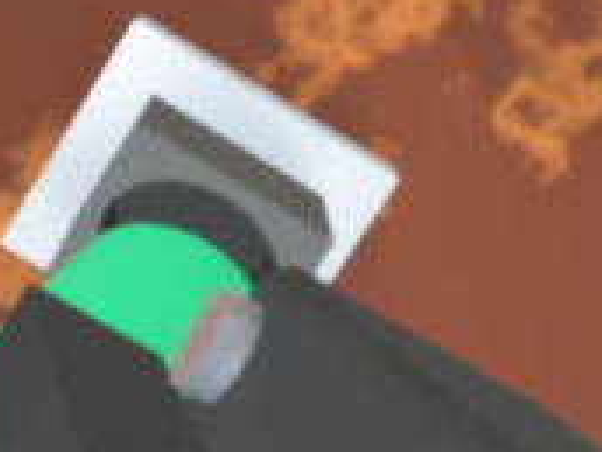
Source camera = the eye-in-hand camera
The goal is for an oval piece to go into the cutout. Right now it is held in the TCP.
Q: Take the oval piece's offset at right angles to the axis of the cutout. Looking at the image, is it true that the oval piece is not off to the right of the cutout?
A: Yes

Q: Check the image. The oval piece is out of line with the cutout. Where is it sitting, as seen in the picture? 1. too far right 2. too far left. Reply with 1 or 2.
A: 2

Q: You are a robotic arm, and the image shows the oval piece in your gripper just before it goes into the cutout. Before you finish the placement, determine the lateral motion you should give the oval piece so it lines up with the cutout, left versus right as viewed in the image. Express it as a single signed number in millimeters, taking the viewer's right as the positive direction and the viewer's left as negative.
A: +1.1 mm

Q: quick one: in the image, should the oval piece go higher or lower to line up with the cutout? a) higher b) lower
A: a

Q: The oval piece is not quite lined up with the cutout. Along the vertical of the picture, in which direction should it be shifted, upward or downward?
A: Upward

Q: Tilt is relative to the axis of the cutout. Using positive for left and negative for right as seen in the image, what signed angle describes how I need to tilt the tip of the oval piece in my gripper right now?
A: 5.7°

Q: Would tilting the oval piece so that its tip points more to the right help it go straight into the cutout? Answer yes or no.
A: no
